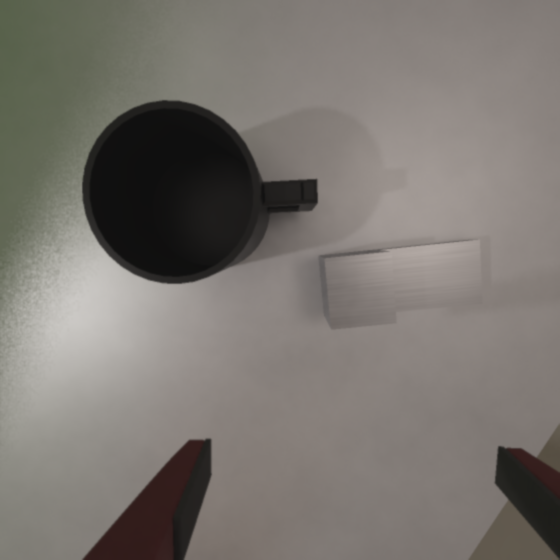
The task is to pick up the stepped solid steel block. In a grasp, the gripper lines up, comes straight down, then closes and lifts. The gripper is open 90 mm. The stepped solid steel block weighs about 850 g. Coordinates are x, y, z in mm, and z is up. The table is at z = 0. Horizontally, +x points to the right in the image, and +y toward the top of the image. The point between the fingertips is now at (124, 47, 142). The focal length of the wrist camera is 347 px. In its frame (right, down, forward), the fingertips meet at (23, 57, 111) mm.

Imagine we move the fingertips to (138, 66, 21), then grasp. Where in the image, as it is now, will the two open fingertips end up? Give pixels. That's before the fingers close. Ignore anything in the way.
(272, 316) and (409, 319)

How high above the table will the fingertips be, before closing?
21 mm

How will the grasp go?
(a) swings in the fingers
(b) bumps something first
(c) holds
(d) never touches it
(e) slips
c
